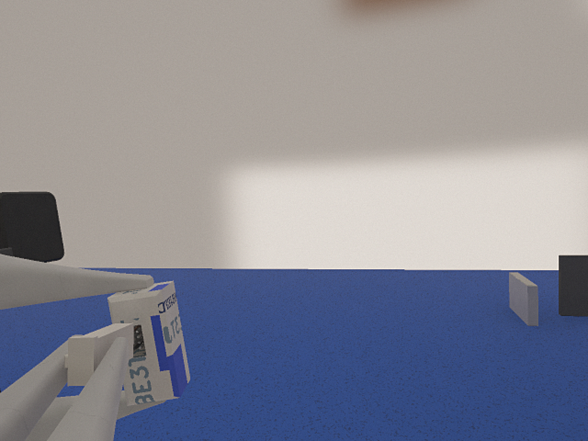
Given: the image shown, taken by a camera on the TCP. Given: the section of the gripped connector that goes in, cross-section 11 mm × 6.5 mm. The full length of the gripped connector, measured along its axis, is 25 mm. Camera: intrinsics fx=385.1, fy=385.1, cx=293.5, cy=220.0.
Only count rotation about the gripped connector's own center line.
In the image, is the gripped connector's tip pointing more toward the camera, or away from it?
away

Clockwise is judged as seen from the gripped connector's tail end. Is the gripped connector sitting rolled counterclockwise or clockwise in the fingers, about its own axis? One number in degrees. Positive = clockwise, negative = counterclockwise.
-5
